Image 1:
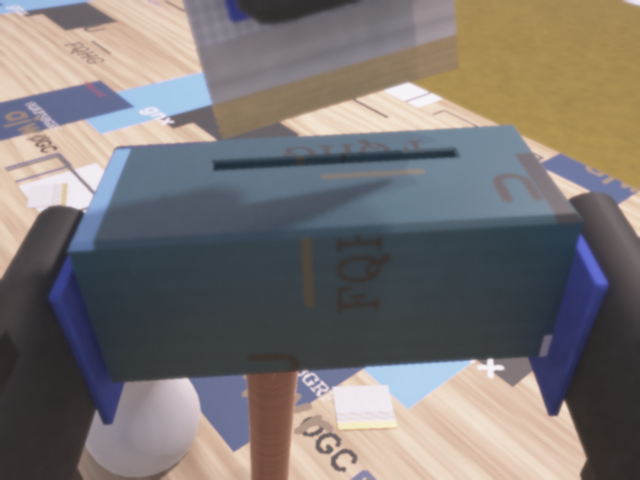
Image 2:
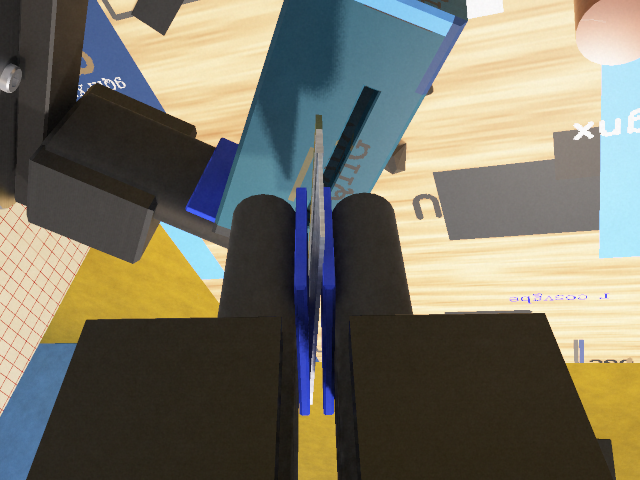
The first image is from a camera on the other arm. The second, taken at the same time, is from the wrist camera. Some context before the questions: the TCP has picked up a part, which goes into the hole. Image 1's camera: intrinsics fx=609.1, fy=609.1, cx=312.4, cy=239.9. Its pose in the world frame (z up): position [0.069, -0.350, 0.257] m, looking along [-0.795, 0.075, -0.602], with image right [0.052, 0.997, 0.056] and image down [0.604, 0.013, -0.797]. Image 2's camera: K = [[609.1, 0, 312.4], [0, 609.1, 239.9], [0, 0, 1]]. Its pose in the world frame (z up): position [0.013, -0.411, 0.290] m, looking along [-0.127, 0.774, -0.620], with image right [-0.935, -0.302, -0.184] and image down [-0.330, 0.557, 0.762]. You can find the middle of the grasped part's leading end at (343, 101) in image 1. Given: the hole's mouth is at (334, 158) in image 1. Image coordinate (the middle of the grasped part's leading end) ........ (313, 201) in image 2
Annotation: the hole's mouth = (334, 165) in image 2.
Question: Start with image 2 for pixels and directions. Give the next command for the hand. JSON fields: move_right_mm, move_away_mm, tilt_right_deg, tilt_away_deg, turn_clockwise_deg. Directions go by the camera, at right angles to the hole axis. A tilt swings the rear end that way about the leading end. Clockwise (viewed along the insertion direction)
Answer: {"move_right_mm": 2.3, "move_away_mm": -0.6, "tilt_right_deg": -7, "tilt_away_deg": 8, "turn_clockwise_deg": 16}
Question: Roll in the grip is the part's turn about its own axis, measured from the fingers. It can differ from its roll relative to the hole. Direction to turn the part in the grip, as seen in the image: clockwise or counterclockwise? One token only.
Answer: counterclockwise
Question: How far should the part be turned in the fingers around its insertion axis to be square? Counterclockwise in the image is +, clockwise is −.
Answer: 3°
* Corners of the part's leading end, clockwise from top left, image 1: (224, 136), (452, 67), (455, 68), (225, 138)
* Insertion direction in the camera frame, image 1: [0.03, 0.81, 0.59]
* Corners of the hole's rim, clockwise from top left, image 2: (364, 86), (378, 92), (311, 228), (299, 224)
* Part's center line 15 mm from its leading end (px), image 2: (314, 266)
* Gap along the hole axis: 9 mm
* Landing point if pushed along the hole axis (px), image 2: (320, 165)
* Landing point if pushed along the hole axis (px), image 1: (344, 166)
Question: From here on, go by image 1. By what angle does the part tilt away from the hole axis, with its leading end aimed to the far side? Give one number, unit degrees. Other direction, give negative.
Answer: -5
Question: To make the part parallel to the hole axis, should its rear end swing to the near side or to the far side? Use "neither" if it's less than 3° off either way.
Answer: Near side
